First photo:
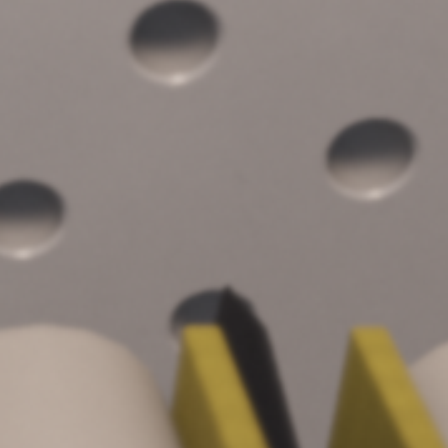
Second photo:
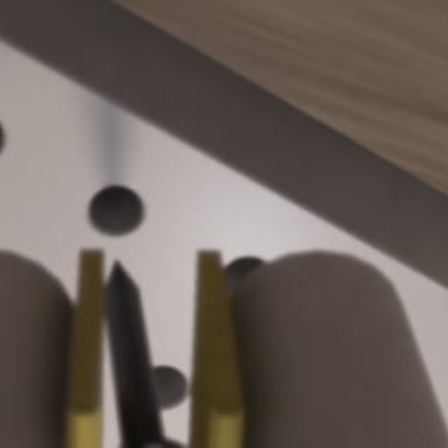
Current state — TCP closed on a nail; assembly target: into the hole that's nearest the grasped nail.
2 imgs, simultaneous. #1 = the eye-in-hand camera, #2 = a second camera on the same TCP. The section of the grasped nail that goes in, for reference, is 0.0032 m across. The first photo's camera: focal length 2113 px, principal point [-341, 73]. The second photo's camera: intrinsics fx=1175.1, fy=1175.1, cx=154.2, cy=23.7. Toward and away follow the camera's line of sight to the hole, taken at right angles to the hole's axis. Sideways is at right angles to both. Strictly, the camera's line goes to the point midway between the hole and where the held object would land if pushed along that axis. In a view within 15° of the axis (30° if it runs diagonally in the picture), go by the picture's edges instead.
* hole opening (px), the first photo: [212, 326]
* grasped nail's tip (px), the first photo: [227, 288]
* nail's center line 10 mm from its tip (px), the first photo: [253, 396]
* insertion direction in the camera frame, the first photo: [0.04, -0.49, 0.87]
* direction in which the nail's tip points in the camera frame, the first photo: [0.09, -0.49, 0.87]
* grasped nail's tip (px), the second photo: [116, 261]
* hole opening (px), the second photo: [115, 210]
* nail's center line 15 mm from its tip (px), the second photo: [133, 375]
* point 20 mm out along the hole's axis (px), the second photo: [123, 360]
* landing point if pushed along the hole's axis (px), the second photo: [115, 249]
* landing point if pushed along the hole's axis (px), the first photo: [220, 270]

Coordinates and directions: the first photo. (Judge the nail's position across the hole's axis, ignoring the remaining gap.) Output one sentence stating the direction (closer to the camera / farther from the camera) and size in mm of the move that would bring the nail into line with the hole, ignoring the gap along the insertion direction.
Move it 4 mm farther from the camera.

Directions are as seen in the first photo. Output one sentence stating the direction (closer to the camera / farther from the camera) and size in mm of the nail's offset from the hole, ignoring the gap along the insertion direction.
The nail is 4 mm closer to the camera.

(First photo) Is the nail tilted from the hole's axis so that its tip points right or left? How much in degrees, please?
3° right
